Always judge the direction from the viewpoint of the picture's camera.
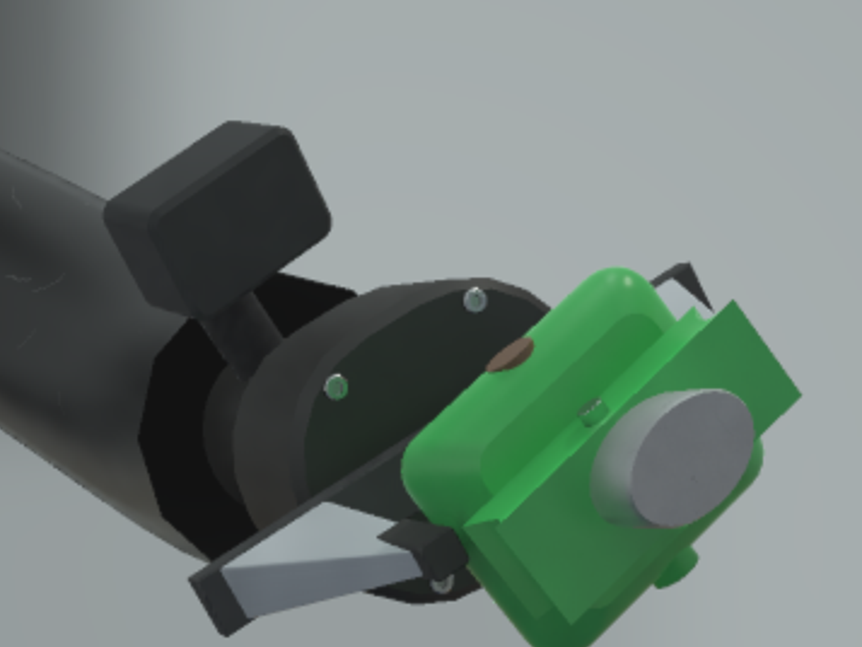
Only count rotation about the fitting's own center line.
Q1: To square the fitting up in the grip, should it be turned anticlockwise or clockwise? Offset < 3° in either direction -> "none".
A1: clockwise
